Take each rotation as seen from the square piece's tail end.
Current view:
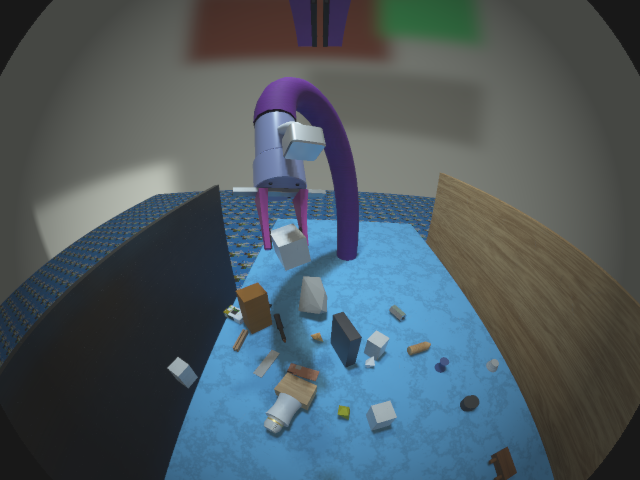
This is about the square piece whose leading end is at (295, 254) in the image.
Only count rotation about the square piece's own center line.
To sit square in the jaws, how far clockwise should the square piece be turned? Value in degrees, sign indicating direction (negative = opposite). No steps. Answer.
-18
